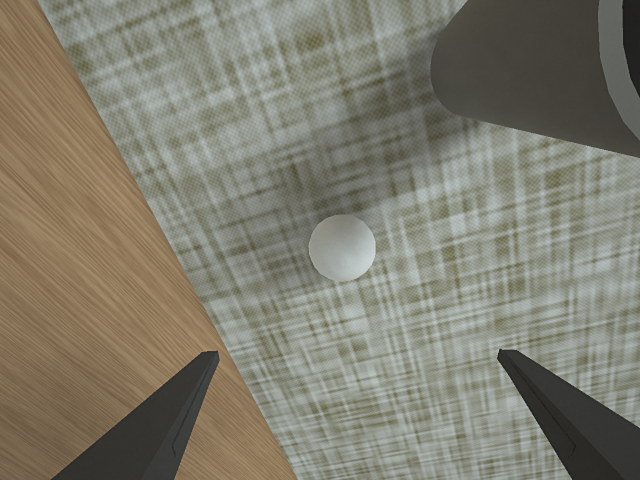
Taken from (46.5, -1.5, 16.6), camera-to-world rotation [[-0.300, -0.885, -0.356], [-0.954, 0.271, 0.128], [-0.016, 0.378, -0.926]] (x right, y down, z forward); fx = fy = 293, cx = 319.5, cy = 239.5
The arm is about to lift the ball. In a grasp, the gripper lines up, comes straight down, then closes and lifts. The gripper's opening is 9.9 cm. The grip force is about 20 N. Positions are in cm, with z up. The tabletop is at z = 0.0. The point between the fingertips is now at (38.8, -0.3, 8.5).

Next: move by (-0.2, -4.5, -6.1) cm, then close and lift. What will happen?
A finger hits the ball on the way in.

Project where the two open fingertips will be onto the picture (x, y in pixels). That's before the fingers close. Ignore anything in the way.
(334, 254) and (522, 251)
